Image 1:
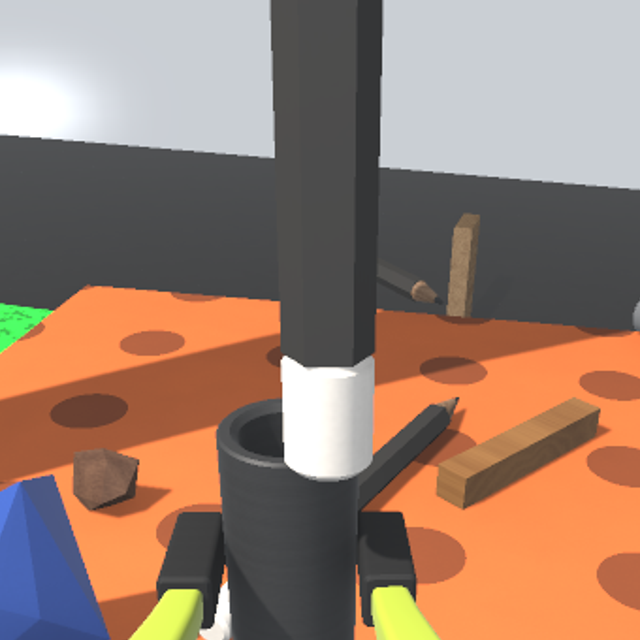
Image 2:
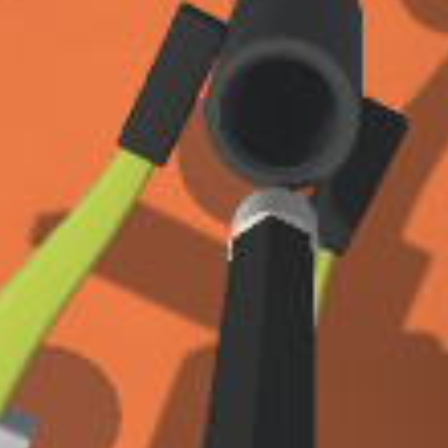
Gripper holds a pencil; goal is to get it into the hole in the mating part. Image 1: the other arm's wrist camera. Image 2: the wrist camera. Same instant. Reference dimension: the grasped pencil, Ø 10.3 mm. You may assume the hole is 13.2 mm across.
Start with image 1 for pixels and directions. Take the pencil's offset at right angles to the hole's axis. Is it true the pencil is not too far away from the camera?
Yes
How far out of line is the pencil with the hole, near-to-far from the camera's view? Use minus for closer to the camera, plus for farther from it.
-12.3 mm
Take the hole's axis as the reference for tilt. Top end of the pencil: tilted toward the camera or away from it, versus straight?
Away
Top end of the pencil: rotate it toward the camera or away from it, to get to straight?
Toward
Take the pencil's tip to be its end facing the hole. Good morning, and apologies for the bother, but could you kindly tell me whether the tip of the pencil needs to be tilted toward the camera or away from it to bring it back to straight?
Away
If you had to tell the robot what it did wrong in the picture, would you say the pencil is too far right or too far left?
I'd say it's too far right.
